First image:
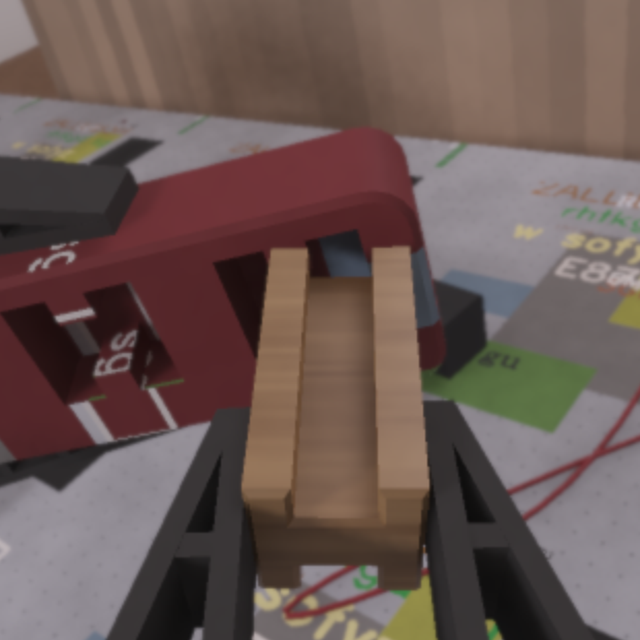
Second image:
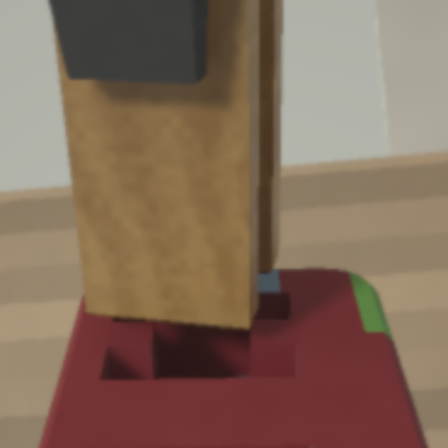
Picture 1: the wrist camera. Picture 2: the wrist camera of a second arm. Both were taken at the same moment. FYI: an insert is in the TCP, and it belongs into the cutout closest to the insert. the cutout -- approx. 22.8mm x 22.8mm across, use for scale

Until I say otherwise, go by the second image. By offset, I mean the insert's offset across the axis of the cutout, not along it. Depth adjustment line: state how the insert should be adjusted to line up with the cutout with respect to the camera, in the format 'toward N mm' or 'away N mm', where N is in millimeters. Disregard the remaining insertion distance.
toward 7 mm
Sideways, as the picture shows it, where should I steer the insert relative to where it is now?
Further right
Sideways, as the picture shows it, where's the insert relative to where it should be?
Too far left
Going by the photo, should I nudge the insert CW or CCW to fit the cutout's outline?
Nudge it 13° CCW.
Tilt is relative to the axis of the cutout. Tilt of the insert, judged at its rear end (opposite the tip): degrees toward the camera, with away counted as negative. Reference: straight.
3°
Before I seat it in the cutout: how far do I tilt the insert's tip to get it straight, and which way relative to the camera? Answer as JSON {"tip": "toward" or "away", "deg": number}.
{"tip": "toward", "deg": 3}
